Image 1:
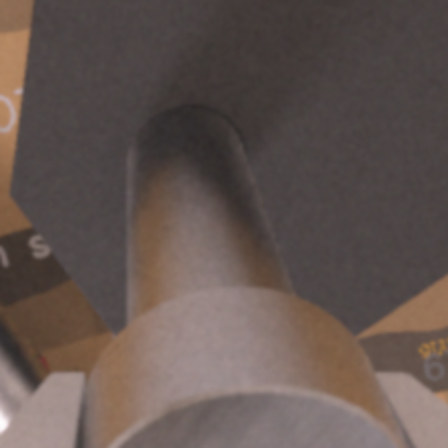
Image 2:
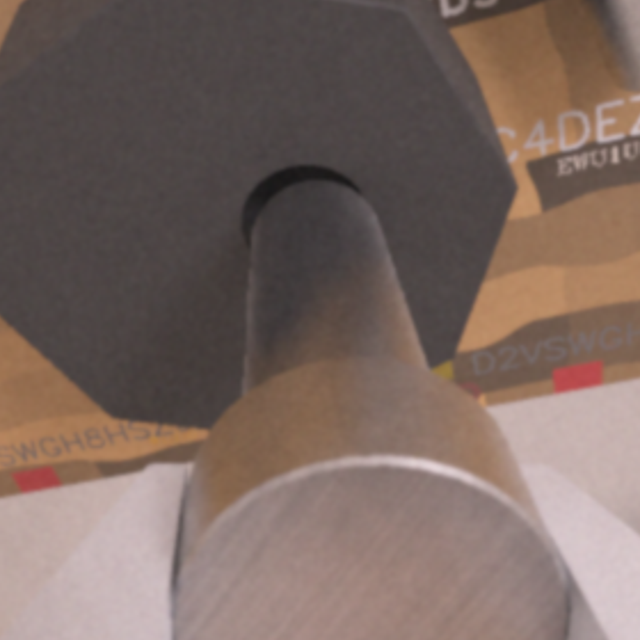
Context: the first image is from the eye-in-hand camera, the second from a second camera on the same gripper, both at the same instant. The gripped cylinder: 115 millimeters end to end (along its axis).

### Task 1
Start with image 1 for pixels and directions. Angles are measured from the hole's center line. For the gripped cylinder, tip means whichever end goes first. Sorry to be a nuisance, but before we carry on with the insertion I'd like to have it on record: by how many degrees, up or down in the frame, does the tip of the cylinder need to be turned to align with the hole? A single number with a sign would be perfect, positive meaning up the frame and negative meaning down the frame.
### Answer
-16°
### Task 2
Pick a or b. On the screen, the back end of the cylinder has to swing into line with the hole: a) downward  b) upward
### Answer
b
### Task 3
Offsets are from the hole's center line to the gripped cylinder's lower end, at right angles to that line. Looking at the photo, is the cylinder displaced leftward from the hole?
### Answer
Yes
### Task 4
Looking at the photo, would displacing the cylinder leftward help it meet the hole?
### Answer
No
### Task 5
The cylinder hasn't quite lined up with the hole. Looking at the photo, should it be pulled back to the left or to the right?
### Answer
It should be pulled back to the right.
